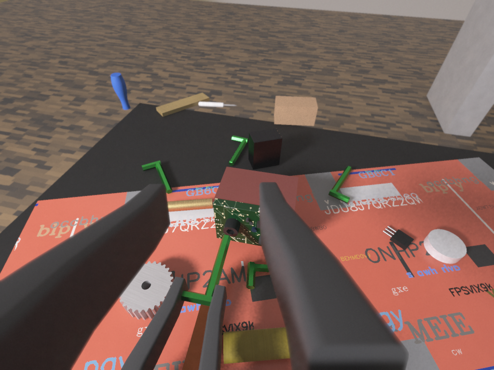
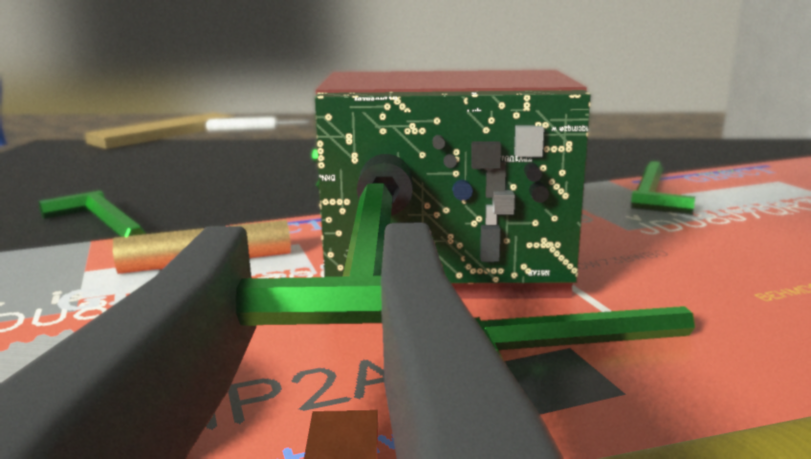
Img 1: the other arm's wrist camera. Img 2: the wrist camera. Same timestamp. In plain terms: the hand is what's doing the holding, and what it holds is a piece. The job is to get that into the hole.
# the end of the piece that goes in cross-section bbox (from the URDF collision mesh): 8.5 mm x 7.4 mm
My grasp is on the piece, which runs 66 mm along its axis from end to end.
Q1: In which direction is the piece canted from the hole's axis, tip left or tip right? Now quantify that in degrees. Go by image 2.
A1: left, 1°
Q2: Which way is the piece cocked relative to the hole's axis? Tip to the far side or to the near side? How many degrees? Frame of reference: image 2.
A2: near side, 1°
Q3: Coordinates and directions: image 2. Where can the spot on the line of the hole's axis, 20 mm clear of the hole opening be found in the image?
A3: (380, 212)
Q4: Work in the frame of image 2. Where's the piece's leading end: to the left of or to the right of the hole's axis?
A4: left
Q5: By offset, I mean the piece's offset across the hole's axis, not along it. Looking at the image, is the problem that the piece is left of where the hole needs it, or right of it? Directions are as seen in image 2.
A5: It's left of it.
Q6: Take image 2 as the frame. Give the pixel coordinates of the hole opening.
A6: (384, 190)
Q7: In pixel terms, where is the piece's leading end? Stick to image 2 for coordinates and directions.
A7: (376, 196)
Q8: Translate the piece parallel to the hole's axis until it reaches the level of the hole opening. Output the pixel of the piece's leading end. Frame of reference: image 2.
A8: (377, 190)
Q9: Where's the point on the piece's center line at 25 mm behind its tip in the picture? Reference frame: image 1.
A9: (220, 259)
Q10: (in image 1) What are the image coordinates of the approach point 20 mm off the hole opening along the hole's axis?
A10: (225, 249)
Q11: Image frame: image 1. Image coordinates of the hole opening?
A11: (230, 231)
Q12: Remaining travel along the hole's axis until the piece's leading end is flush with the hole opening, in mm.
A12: 6 mm
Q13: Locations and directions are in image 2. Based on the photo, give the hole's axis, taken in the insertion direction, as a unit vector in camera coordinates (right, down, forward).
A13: [0.02, -0.33, 0.94]
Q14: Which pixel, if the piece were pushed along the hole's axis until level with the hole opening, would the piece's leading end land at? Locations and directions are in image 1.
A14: (228, 231)
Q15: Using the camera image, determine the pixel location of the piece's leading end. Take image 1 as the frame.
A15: (226, 236)
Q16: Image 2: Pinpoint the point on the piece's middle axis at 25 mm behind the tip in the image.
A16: (371, 229)
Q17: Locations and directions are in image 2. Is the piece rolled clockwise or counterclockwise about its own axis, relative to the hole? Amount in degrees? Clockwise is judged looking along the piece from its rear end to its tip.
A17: 0°
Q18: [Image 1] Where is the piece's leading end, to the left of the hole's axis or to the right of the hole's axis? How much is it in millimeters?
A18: left, 2 mm
